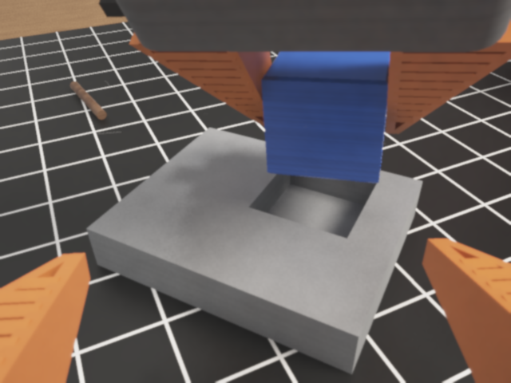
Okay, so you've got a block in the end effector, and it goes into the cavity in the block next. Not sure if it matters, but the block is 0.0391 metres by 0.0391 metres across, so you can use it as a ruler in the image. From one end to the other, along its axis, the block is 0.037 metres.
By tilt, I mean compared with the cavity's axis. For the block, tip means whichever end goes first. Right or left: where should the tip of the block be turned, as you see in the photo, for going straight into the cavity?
left
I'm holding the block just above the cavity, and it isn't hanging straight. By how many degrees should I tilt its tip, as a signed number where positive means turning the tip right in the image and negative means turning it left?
-3°
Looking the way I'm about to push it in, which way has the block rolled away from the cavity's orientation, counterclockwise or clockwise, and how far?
Counterclockwise, 12°.
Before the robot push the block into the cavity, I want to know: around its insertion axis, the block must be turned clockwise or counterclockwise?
Clockwise
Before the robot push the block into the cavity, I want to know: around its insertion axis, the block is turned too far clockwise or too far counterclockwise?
Too far counterclockwise
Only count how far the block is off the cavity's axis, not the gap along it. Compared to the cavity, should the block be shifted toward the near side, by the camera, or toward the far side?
Toward the near side, 2.4 mm.
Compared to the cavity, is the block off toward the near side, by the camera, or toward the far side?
Toward the far side, 2.4 mm.
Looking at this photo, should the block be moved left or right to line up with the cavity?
It should be moved left.
